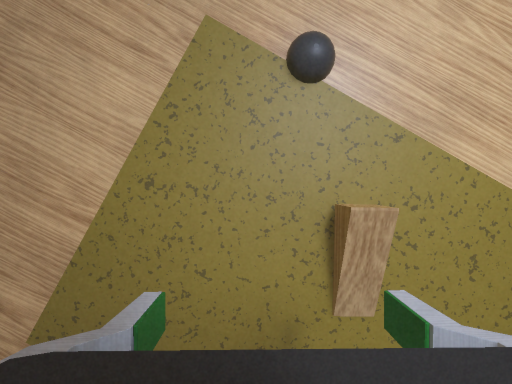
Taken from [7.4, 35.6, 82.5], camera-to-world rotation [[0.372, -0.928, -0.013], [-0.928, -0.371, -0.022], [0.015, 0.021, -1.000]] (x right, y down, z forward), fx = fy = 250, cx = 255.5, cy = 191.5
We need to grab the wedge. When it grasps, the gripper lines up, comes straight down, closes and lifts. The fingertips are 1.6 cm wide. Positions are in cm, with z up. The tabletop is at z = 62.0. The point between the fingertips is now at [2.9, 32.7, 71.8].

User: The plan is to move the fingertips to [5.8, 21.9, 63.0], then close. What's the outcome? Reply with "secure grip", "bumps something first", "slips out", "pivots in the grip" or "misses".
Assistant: bumps something first

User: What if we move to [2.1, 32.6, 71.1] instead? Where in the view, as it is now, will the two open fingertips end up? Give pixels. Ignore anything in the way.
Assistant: [167, 317] and [370, 316]

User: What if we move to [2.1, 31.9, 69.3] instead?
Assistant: [191, 304] and [367, 303]

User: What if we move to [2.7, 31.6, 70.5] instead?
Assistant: [194, 308] and [387, 307]
